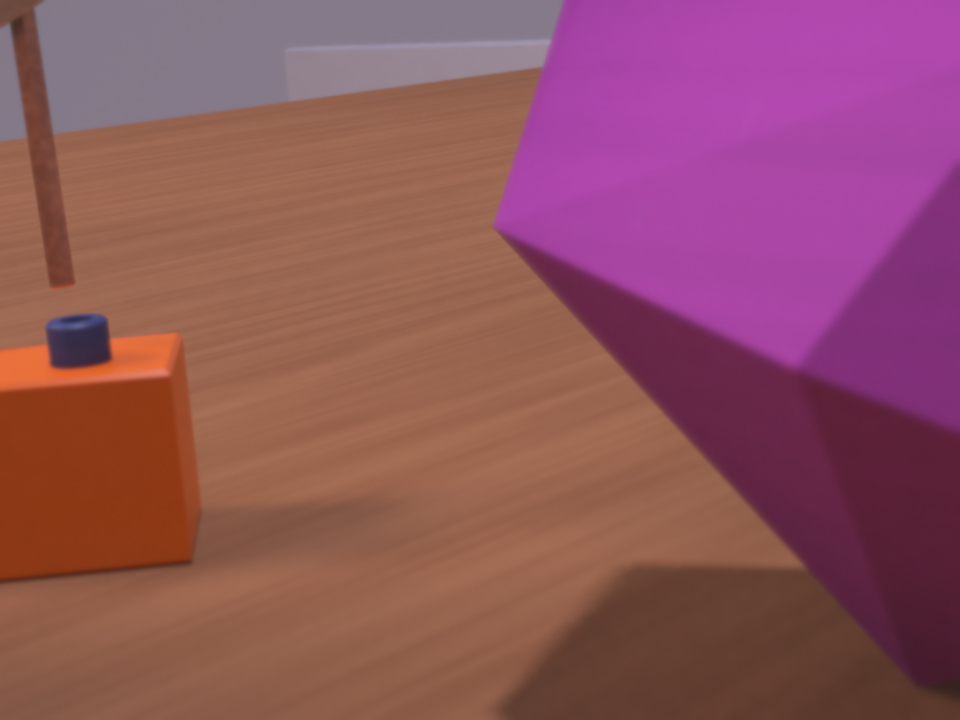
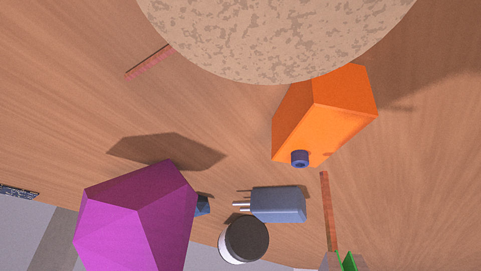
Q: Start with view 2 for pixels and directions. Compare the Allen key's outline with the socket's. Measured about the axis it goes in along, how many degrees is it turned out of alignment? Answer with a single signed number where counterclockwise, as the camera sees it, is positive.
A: +9 degrees
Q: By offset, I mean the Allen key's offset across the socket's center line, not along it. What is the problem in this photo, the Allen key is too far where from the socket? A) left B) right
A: B
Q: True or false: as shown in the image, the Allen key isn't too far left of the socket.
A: True
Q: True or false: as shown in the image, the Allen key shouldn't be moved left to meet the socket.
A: False
